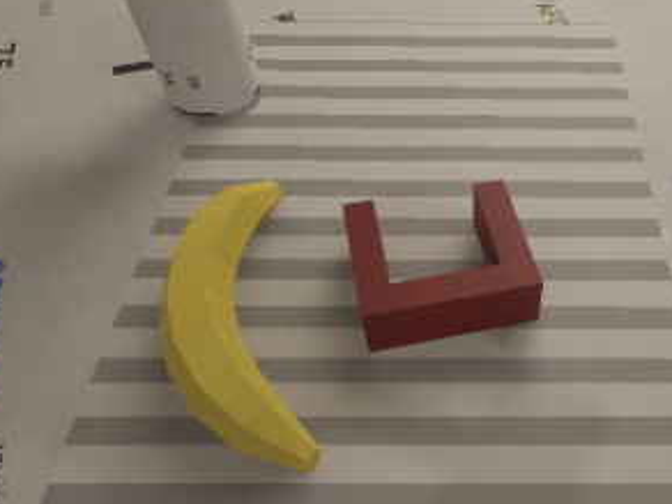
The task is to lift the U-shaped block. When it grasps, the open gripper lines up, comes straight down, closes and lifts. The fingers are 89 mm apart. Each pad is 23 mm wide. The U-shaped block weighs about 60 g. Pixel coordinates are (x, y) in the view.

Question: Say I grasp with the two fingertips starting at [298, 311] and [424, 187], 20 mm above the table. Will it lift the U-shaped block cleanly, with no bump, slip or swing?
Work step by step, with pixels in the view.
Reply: Way in: clear.
The fingers overlap it by 6 mm from their tips.
Width at the pads: 40 mm
Once gripped, the pads press on it head-on.
Weight: about 60 g
Center of mass: [442, 273], 35 mm horizontally from the middle of where it's gripped
The pads can hold that.
Answer: Yes
